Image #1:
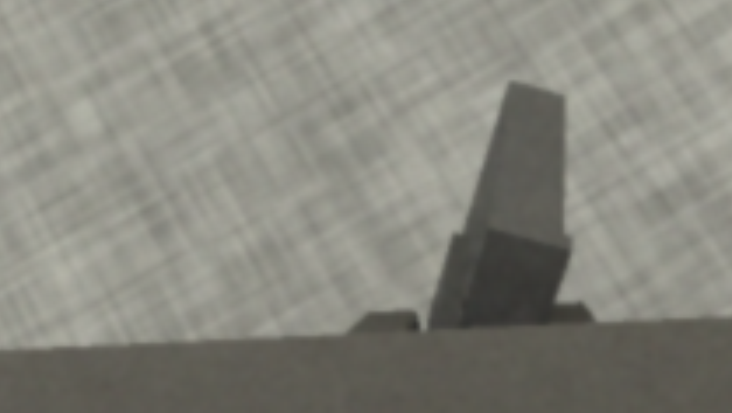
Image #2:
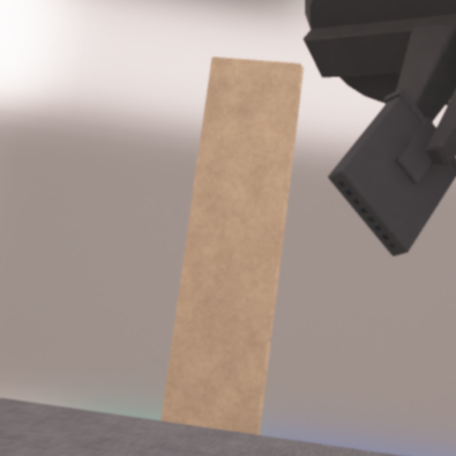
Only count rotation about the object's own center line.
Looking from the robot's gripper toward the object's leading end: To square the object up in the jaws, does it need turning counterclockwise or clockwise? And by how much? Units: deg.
21° counterclockwise
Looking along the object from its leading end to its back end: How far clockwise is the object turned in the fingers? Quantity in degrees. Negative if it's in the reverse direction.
-21
